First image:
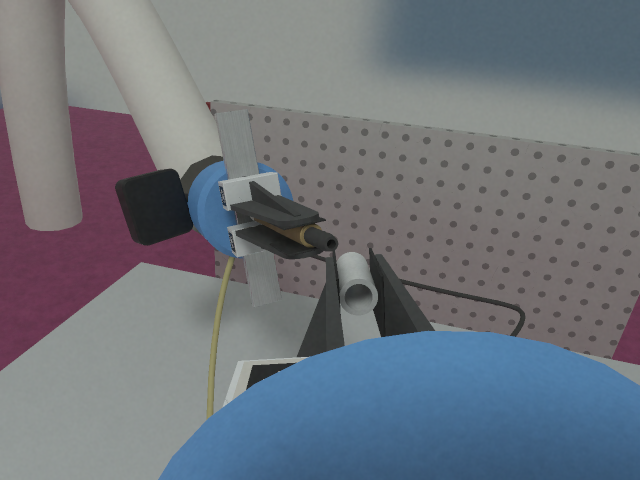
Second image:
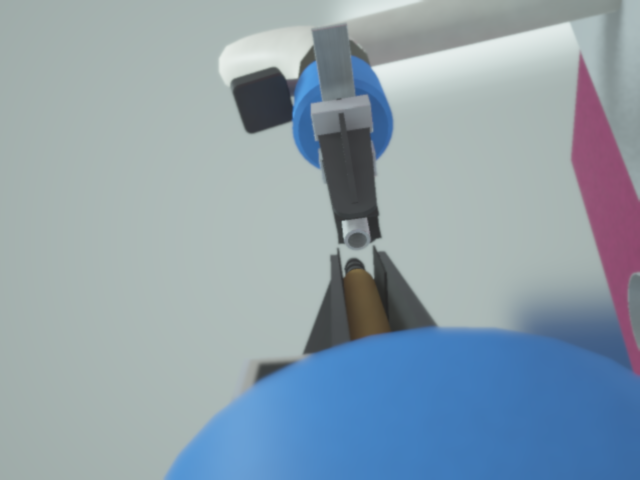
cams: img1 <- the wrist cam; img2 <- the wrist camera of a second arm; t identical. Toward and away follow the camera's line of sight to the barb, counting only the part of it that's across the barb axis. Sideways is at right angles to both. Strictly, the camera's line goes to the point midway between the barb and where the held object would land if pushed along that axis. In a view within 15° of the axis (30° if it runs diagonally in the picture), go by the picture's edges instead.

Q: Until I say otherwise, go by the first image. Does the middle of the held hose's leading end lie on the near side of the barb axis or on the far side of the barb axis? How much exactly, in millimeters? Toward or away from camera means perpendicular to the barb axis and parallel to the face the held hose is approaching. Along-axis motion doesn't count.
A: Near side, 0.6 mm
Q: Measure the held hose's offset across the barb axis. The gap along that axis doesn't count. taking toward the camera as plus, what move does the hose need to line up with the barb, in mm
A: -0.6 mm
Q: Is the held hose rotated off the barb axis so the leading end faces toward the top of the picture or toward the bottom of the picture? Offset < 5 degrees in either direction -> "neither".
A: Up
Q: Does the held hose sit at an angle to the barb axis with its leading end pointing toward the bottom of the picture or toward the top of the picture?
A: Up
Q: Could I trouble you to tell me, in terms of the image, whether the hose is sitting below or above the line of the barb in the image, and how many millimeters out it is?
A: Below, 4.7 mm
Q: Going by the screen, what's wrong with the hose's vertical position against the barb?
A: It's low
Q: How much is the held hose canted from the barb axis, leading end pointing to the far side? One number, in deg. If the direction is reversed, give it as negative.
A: 17.6
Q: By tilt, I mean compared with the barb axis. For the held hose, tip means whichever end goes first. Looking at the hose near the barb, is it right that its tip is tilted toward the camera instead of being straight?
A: No
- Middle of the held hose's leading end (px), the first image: [351, 267]
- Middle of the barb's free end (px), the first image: [331, 244]
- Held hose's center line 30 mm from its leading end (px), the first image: [358, 296]
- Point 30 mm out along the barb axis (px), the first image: [365, 258]
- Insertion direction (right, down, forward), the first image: [-0.37, -0.16, 0.92]
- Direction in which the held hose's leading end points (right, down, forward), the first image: [0.00, -0.24, 0.97]
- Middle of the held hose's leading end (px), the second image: [357, 240]
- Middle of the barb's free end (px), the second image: [353, 264]
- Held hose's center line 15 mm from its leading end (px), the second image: [354, 221]
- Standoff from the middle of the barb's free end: 24.8 mm
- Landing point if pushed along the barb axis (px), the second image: [362, 256]
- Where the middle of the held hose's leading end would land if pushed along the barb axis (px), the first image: [325, 254]
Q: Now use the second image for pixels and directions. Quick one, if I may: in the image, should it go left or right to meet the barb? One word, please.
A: left
